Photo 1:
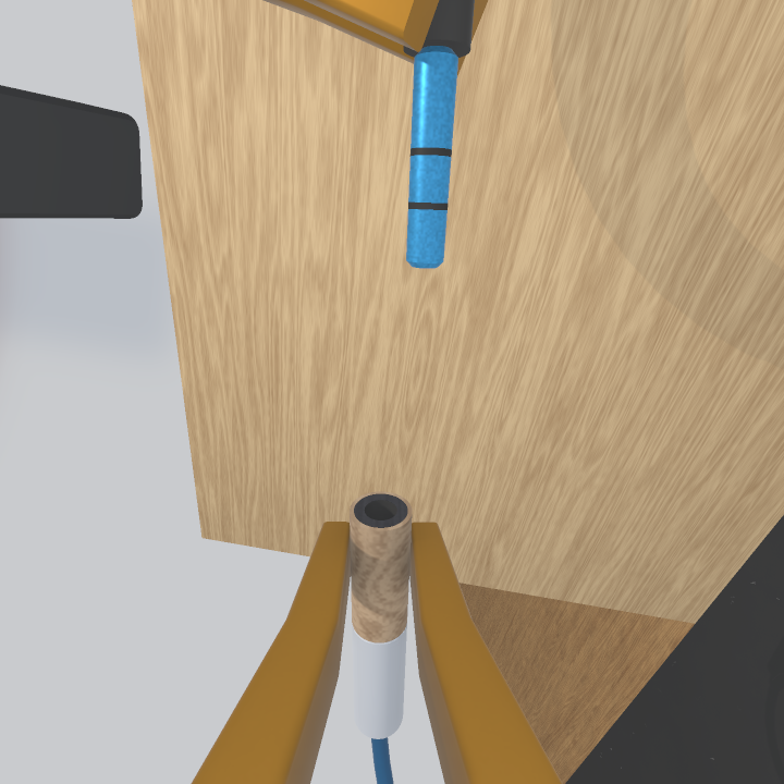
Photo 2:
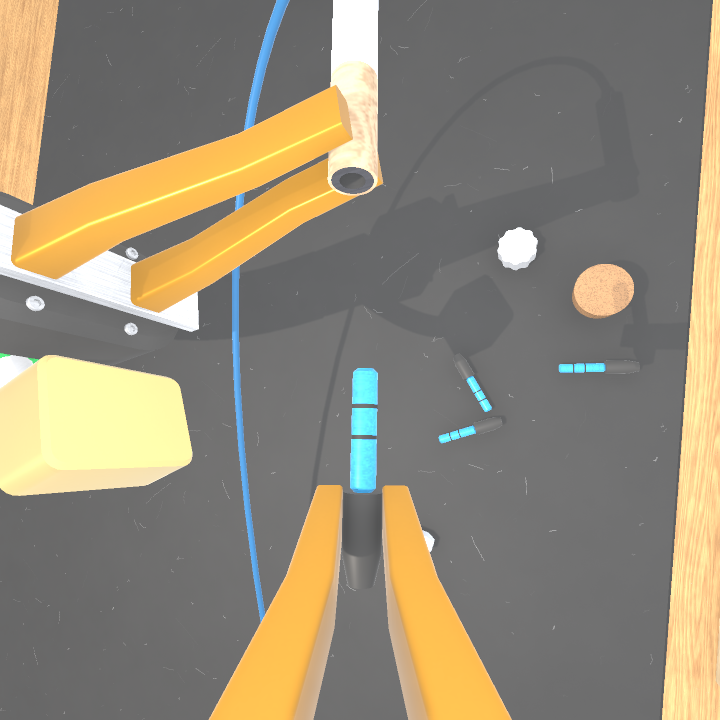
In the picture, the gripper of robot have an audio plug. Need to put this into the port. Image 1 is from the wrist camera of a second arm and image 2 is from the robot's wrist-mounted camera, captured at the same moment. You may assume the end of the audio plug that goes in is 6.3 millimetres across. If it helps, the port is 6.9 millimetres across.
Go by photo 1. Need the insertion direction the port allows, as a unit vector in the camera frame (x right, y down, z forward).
[-0.02, 0.92, 0.38]

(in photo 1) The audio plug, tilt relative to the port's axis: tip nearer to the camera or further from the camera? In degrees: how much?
1° further

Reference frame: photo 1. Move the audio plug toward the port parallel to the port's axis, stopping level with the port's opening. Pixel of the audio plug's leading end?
(413, 507)

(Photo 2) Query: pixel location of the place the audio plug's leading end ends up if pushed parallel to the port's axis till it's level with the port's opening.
(367, 194)

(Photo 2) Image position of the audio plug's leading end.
(365, 369)

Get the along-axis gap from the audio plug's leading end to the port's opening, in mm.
49.4

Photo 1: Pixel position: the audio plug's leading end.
(424, 266)

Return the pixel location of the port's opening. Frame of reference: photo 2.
(352, 181)

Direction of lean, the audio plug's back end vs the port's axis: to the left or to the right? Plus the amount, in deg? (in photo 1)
1° right

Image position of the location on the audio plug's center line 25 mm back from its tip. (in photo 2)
(363, 470)

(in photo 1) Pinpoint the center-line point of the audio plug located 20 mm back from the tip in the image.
(432, 131)

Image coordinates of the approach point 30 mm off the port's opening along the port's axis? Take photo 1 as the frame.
(382, 375)

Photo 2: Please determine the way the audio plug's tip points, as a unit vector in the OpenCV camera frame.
[0.02, -0.98, 0.18]

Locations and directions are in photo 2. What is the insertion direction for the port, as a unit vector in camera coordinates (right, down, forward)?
[0.01, -0.98, 0.20]

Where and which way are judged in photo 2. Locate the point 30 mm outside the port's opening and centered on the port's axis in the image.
(350, 288)

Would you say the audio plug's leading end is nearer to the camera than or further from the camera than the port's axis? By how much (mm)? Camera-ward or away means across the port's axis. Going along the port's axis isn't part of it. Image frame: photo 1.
1.4 mm further

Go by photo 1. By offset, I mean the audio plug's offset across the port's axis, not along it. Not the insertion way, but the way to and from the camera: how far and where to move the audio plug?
1.4 mm closer to the camera

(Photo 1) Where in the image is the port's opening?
(380, 510)
